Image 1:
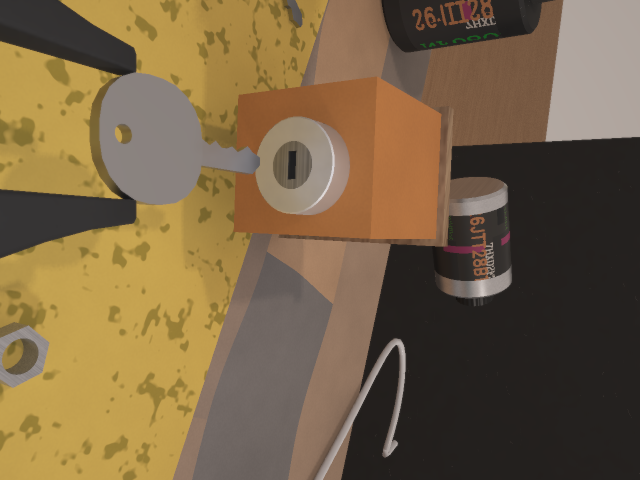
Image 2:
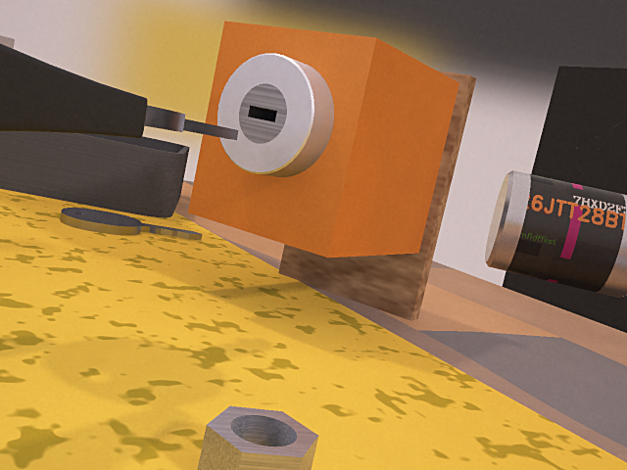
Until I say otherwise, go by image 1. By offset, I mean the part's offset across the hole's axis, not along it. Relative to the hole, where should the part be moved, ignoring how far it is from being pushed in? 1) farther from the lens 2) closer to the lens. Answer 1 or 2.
2

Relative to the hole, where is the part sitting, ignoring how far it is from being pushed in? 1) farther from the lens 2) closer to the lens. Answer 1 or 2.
1

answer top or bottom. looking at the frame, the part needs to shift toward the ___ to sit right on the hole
top
